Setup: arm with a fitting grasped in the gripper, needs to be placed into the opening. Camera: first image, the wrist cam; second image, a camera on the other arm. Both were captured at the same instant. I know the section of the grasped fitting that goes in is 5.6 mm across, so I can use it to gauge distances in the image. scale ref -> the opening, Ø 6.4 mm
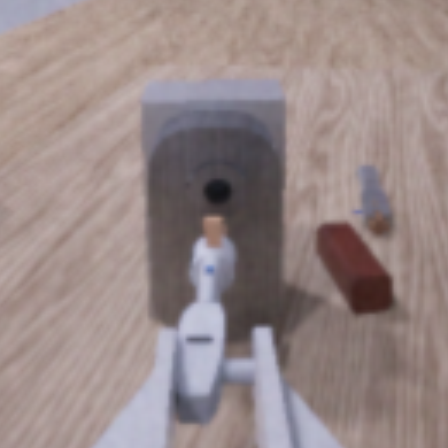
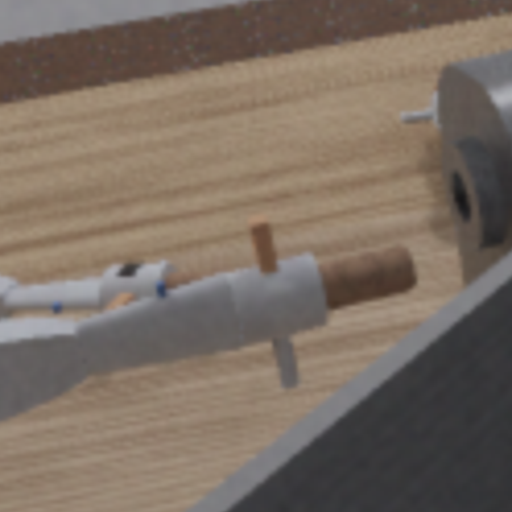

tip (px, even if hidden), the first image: (217, 232)
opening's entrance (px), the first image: (217, 191)
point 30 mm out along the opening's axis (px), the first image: (219, 245)
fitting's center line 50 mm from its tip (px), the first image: (201, 352)
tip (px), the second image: (410, 266)
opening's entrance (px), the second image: (460, 196)
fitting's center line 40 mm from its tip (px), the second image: (61, 354)
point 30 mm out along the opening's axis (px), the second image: (207, 259)
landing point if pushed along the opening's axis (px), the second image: (468, 251)
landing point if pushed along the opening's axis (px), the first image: (217, 220)
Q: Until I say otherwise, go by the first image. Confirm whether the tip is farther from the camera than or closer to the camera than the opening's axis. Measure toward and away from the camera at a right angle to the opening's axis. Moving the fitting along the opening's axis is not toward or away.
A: farther
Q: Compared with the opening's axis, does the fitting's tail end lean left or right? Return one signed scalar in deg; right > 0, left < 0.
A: -3
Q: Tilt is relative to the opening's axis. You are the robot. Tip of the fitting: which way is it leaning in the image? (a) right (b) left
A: a
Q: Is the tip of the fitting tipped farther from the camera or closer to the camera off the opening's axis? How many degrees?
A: closer, 1°
